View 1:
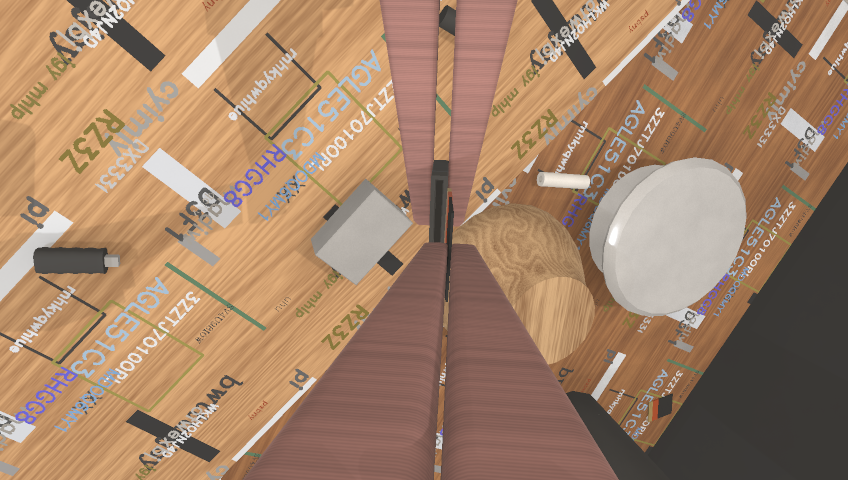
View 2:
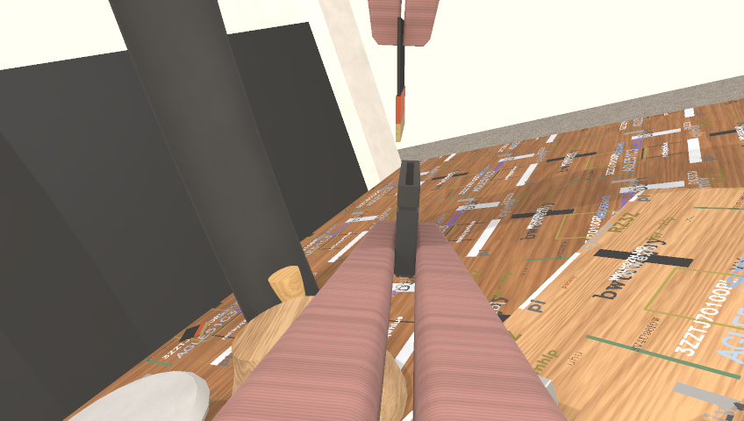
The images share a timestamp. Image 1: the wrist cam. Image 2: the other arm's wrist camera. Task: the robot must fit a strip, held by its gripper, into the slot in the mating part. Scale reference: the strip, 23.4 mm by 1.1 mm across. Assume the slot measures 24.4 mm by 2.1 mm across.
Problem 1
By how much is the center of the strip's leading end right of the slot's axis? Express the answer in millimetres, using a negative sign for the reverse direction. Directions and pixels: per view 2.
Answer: -2.9
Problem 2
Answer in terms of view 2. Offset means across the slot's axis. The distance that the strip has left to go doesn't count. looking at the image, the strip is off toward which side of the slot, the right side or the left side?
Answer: the left side
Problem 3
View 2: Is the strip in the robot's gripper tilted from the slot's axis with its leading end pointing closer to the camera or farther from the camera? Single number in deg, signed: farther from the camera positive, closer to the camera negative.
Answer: 2
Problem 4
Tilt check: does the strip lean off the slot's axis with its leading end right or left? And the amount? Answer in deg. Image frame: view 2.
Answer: right, 2 degrees
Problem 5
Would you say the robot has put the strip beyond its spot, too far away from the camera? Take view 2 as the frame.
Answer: No
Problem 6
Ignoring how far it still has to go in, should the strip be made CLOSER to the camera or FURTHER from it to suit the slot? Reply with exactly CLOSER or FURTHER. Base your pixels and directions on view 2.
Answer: FURTHER
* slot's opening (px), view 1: [437, 218]
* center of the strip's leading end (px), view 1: [446, 227]
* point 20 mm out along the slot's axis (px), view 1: [435, 241]
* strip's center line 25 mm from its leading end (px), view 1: [449, 257]
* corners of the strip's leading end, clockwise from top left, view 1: [447, 188], [451, 188], [446, 264], [442, 264]
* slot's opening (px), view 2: [410, 171]
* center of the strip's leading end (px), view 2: [400, 131]
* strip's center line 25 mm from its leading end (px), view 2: [401, 23]
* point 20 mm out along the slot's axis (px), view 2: [414, 92]
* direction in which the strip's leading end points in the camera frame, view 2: [0.01, 0.93, 0.36]
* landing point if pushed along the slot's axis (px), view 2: [398, 172]
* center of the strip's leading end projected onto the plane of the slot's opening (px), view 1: [447, 216]
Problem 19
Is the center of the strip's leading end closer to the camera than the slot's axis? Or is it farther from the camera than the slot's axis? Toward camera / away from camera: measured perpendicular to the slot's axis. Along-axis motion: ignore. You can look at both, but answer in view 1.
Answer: closer
